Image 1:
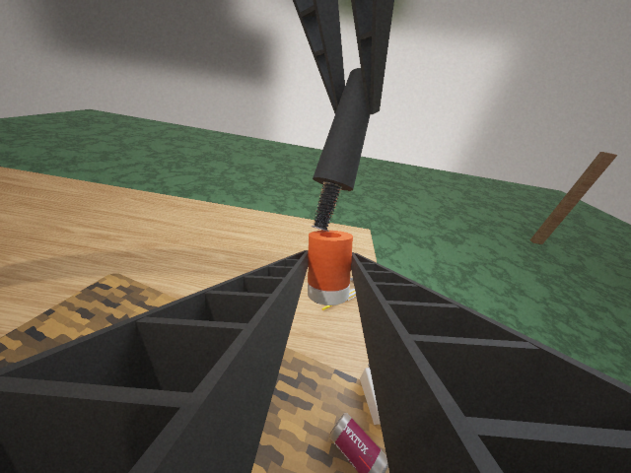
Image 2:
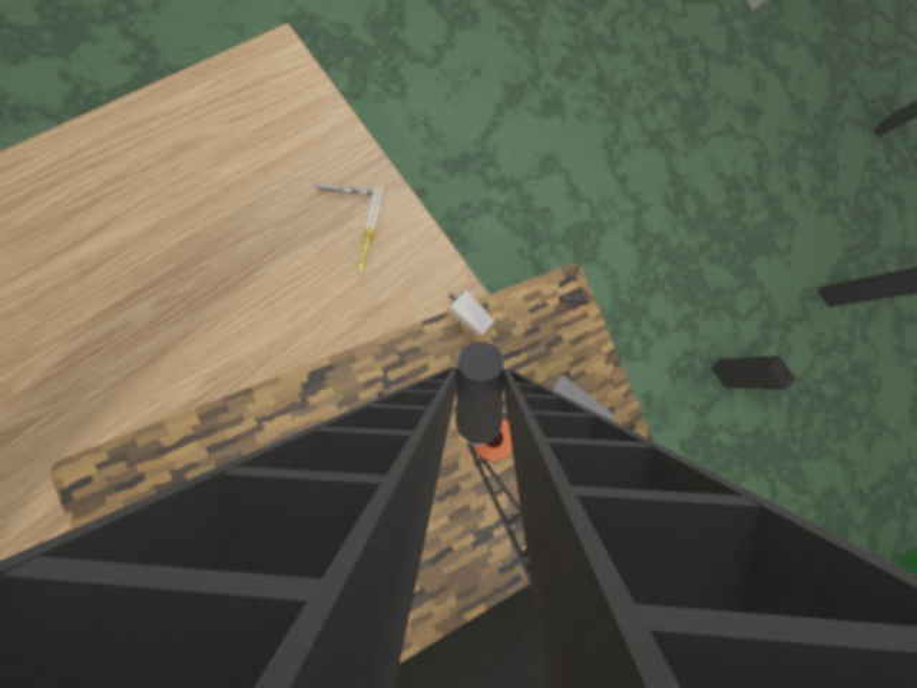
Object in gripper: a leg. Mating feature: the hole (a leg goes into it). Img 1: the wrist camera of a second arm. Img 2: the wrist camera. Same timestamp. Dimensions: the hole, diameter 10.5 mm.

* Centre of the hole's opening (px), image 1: (330, 234)
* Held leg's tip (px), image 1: (319, 229)
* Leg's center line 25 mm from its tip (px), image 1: (333, 181)
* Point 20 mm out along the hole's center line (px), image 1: (332, 193)
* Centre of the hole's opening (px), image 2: (493, 437)
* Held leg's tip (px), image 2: (478, 436)
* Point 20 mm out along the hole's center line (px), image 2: (492, 438)
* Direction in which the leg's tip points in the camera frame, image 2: [0.04, 0.54, 0.84]
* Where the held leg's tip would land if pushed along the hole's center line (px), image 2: (478, 436)
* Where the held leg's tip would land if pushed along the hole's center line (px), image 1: (319, 232)
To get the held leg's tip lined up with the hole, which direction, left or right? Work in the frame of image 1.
Right
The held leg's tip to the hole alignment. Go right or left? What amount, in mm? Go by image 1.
5.5 mm right
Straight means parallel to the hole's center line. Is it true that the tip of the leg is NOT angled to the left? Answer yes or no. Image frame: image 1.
no
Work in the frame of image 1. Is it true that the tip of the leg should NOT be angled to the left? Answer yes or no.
yes
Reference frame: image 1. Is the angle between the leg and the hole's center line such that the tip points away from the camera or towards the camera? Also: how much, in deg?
11 degrees towards
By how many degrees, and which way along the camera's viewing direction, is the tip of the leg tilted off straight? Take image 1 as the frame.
11° toward the camera
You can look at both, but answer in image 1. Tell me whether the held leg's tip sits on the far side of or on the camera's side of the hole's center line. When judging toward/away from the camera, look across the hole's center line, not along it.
Far side
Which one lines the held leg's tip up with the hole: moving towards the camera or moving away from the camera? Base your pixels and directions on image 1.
Towards
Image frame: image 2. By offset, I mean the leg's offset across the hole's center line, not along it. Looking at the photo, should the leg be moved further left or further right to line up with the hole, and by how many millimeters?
Further right, 7.5 mm
